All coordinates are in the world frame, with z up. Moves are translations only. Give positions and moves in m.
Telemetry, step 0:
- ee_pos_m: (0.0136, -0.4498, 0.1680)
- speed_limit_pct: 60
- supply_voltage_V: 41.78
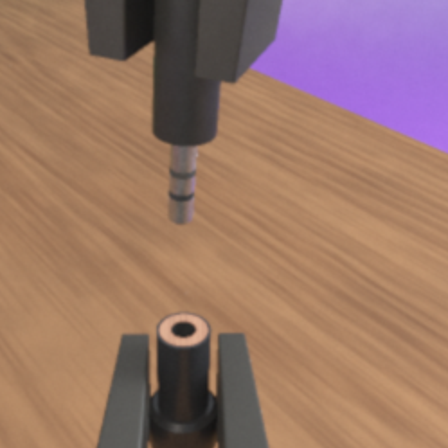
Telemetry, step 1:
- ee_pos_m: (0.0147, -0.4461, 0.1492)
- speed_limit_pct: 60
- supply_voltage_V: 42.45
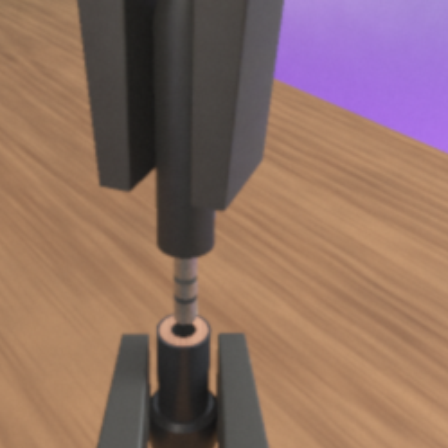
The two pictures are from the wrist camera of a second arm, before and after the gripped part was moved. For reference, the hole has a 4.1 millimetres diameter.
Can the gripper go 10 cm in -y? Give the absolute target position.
(0.0147, -0.5461, 0.1492)
